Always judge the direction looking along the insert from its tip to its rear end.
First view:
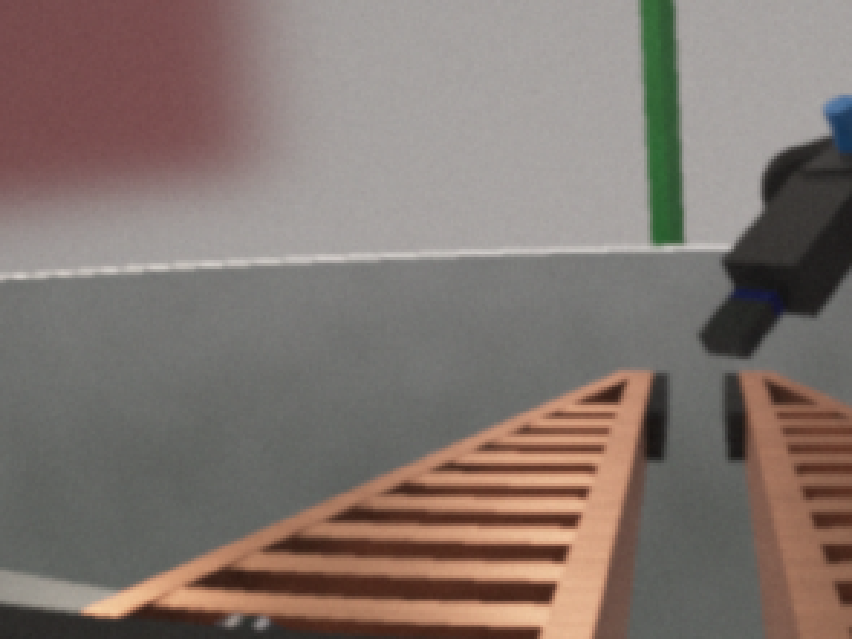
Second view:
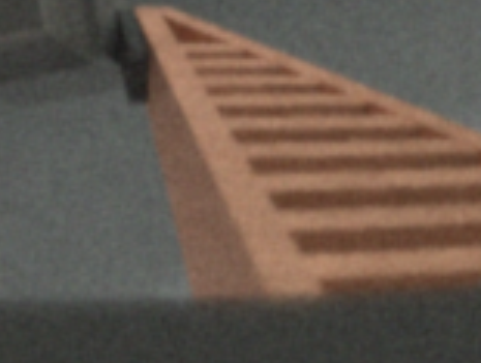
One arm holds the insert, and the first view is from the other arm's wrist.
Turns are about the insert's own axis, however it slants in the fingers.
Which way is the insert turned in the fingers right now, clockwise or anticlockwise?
Clockwise
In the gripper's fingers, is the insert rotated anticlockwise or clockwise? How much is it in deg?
Clockwise, 9°
